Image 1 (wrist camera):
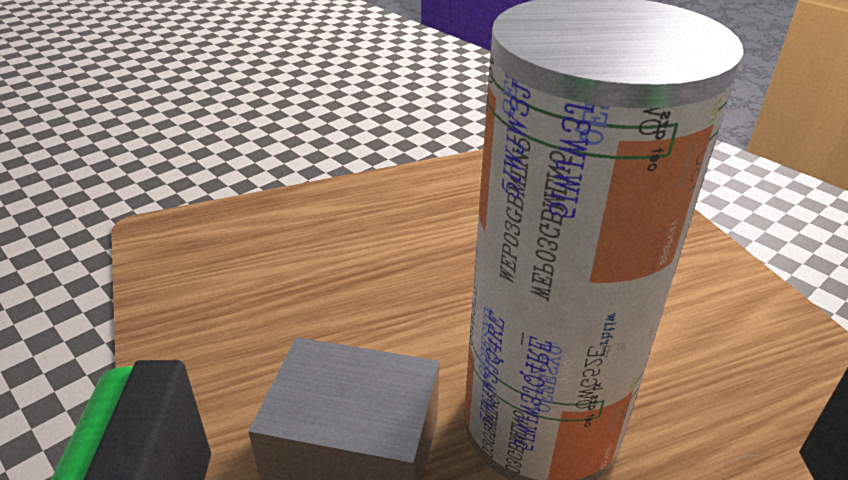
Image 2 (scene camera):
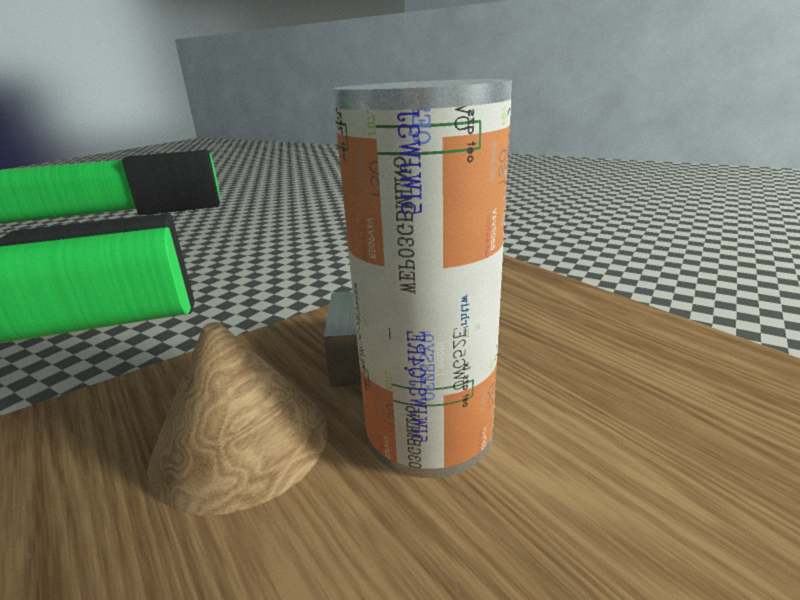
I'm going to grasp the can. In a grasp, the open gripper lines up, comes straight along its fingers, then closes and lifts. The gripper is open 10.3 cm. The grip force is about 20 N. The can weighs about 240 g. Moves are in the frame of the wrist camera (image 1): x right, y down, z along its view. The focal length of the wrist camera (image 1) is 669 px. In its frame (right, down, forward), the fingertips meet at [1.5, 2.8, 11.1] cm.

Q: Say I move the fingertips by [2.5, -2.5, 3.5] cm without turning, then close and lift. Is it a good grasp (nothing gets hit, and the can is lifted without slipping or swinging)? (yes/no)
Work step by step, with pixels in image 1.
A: Open fingertips: [368, 253] and [838, 253]
Their height above the table: 9.6 cm
Way in: clear.
Between the pads: nothing. They close 0.3 cm short of it.
Answer: no

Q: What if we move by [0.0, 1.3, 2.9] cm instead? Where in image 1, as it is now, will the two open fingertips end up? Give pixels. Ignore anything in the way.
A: [246, 435] and [739, 433]
